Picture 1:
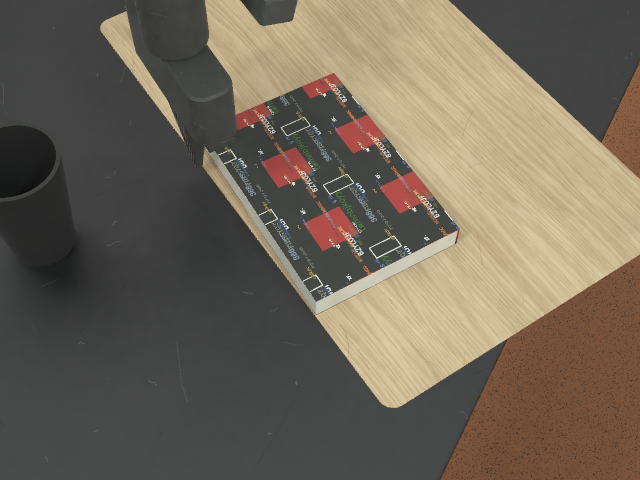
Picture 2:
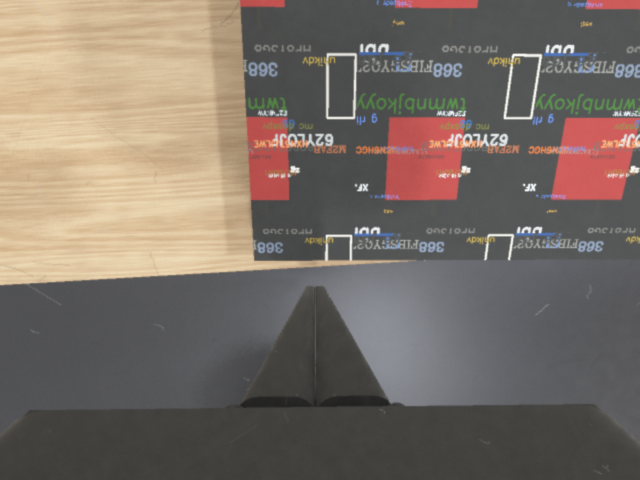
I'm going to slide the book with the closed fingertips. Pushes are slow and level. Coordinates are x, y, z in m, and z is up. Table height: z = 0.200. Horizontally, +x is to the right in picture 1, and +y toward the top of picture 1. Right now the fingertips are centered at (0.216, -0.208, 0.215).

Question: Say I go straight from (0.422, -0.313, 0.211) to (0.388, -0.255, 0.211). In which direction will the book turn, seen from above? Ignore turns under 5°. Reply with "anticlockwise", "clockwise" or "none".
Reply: anticlockwise
